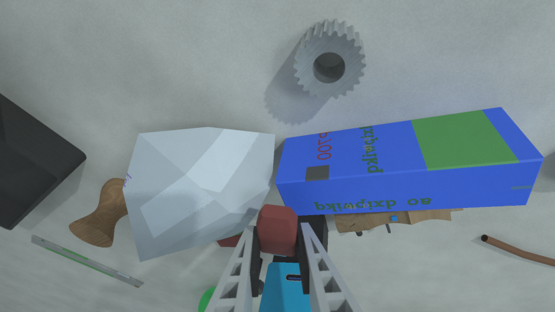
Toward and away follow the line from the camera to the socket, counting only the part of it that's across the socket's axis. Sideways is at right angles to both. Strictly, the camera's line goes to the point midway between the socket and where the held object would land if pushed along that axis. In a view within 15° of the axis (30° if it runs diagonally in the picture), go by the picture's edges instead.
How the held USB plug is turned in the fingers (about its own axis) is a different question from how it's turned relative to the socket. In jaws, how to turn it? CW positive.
-11.9°
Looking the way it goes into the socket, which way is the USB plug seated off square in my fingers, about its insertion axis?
Clockwise
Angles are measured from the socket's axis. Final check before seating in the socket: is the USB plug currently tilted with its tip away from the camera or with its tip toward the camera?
It is tilted with its tip 12.2° away from the camera.
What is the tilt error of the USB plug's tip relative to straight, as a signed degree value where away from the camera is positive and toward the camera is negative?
+12.2°
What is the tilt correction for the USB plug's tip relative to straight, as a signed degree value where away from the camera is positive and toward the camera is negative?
-12.2°
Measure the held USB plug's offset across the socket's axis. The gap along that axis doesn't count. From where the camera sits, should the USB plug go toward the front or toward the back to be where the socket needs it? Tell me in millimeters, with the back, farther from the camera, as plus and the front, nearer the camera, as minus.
-1.7 mm
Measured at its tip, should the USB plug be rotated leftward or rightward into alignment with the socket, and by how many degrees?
Rightward, 9.3°
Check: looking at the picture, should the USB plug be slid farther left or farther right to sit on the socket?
Farther right
